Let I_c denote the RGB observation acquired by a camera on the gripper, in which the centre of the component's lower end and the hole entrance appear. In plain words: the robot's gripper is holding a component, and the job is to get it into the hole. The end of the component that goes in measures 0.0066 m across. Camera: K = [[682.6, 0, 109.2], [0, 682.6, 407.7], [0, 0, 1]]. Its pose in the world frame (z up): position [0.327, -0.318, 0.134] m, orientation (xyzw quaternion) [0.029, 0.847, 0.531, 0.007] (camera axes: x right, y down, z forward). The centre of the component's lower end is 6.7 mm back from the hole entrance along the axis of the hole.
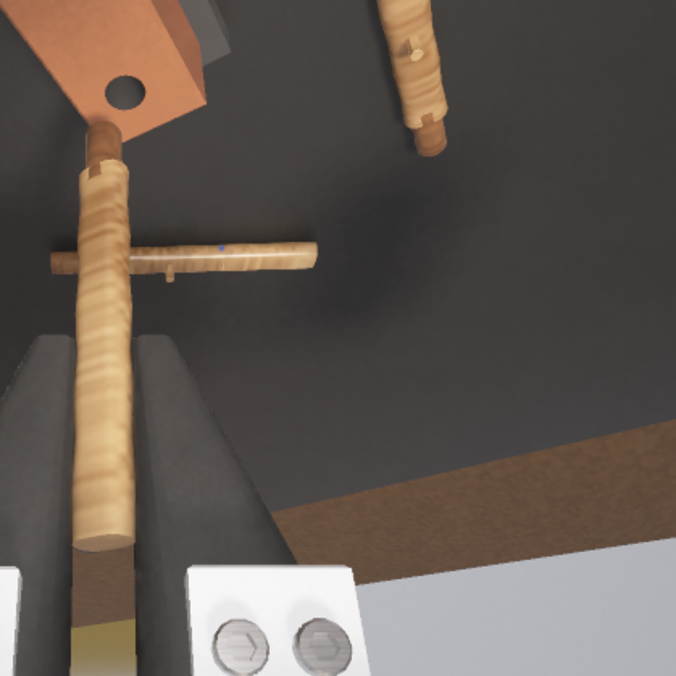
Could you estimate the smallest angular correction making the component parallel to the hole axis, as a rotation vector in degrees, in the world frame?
[-3, -1, 0]
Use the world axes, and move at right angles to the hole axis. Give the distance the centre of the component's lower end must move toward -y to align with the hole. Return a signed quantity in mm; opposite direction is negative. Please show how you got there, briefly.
Move to the right ≈ 4.2 mm, along [-1.00, 0.03, 0.00]
Move further from the camera ≈ -3.3 mm, along [0.03, 1.00, 0.00]
y: 4.2 × 0.03 + -3.3 × 1.0 = -3.2 mm
Final answer: 3.2
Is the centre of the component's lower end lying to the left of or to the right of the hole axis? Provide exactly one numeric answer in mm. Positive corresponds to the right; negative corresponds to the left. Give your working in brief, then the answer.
Tip at [103, 135], hole at [125, 93]
Gap along the axis ≈ 6.7 mm
Pushed straight in, it lands at [103, 109]
Its miss has a component of 22.5 px to the left
Scale that way ≈ 5.41 px/mm
Offset = 22.5 / 5.41 = 4.2 mm
Final answer: -4.2
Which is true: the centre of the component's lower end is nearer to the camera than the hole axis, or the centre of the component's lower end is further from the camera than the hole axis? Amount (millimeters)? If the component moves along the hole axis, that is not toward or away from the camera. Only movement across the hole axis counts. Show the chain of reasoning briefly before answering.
Tip at [103, 135], hole at [125, 93]
Gap along the axis ≈ 6.7 mm
Pushed straight in, it lands at [103, 109]
Its miss has a component of 15.1 px further from the camera
Scale that way ≈ 4.55 px/mm
Offset = 15.1 / 4.55 = 3.3 mm
Final answer: 3.3 mm further
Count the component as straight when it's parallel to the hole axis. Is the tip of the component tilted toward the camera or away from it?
away
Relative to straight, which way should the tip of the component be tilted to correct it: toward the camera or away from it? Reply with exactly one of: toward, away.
toward
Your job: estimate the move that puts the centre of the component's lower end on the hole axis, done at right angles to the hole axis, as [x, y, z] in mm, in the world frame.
[-4.2, -3.2, 0.0]
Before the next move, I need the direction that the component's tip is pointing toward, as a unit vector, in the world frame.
[-0.01, 0.06, -1.00]
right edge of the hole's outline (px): [145, 92]
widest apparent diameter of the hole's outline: 41 px
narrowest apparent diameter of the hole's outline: 35 px
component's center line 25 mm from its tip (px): [103, 238]
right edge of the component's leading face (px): [121, 134]
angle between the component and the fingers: 0°
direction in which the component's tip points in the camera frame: [0.00, -0.87, 0.49]
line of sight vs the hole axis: 39°
